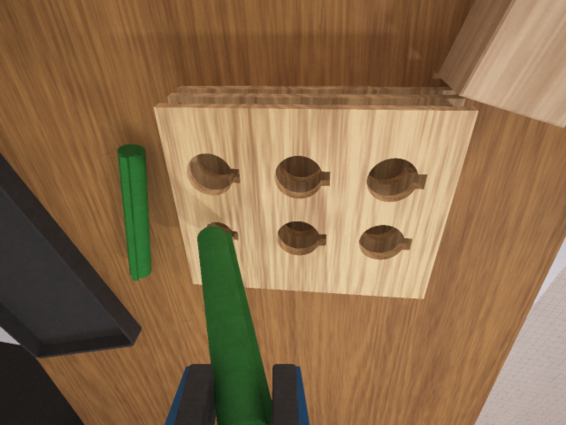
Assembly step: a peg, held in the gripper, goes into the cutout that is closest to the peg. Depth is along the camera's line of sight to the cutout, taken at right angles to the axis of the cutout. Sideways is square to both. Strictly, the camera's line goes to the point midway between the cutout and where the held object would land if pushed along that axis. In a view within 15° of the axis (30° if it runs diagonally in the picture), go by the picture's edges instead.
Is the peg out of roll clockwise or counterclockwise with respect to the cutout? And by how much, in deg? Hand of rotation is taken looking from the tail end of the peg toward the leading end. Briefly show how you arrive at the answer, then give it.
Across its leading end, its midline runs from [194, 240] to [228, 235]
Matched to the cutout, that would run from [194, 240] to [228, 234]
So it's rolled about 1° clockwise
Answer: Clockwise, 1°
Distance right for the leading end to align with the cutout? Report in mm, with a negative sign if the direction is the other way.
2.7
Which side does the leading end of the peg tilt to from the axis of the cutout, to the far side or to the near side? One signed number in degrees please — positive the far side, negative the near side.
9
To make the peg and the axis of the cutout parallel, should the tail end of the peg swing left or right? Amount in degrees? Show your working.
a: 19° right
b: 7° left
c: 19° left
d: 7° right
Leading end at [211, 237]
50 mm back along its center line: [224, 311]
If it were straight, that would be at [178, 315]
The difference has a component of 40.3 px right
At about 2.51 px/mm, that's 40.3 / 2.51 = 16.1 mm
Its tail end leans asin(16.1 / 50) = 19° that way, so its leading end points left
Answer: c
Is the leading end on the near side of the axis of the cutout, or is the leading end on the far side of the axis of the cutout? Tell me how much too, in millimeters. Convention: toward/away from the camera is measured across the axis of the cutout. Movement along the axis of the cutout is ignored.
Near side, 4.9 mm
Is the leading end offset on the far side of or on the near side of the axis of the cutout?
Near side
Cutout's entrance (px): [218, 234]
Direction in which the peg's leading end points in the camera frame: [-0.25, -0.53, 0.81]
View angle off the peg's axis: 37°
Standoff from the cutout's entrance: 9.6 mm
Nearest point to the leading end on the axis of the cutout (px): [214, 246]
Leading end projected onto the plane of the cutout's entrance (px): [216, 226]
